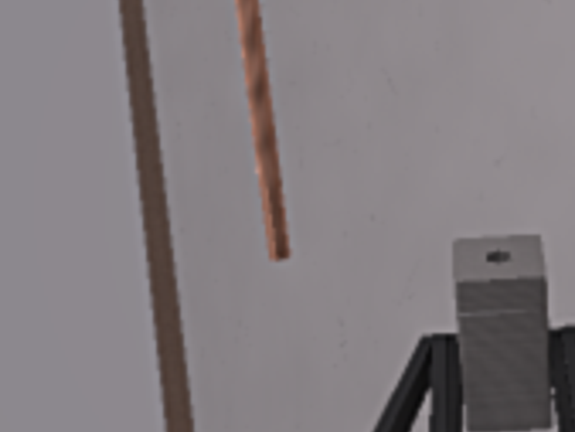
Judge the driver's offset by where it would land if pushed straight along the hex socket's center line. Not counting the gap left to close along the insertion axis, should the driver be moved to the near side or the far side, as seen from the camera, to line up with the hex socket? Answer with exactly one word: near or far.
near

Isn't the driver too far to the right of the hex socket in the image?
No

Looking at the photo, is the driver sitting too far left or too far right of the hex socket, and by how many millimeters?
Too far left, 29.0 mm

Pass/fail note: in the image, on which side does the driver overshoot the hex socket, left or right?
Left

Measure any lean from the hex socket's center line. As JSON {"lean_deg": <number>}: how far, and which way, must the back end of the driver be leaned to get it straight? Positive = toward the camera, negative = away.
{"lean_deg": 11}

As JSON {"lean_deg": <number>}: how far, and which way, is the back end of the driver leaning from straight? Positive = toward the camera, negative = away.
{"lean_deg": -11}
